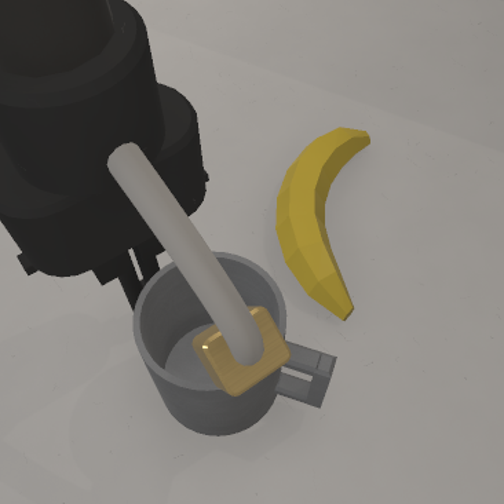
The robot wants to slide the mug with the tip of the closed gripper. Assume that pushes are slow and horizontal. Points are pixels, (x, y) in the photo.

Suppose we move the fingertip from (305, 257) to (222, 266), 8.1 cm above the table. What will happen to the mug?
It slides, and turns counterclockwise by about 30° (seen from above).
